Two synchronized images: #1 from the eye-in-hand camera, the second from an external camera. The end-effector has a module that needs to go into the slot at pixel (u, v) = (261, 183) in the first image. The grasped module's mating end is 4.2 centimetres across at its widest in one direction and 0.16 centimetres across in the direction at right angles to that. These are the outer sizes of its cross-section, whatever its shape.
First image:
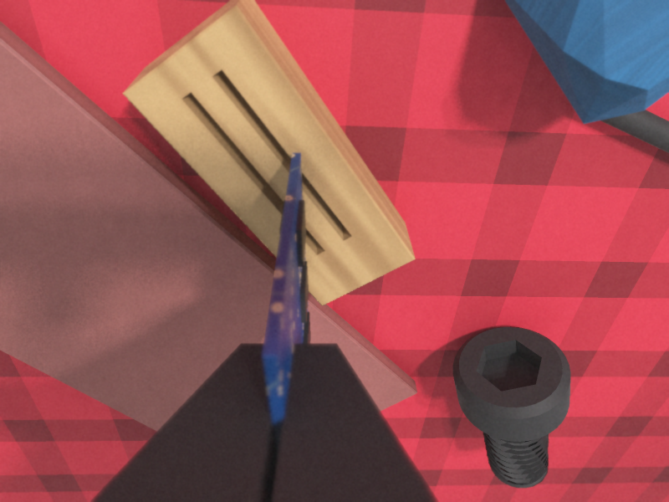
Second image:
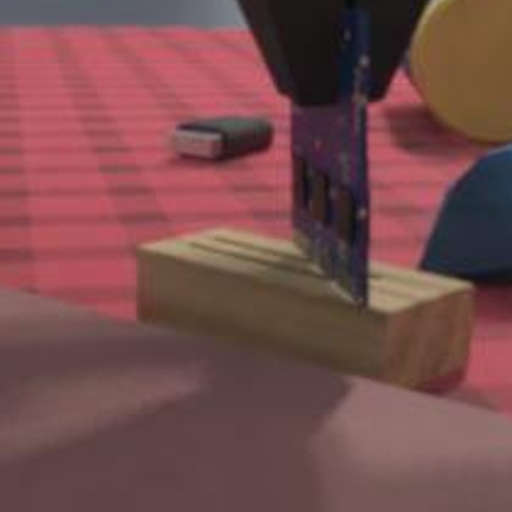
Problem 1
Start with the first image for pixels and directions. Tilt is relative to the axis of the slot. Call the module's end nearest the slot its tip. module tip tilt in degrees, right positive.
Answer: 2
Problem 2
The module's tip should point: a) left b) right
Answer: a
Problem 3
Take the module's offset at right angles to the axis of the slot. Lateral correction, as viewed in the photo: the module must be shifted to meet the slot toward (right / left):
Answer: Left
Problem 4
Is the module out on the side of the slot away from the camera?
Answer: Yes
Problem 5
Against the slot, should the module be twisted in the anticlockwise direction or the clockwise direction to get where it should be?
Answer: anticlockwise
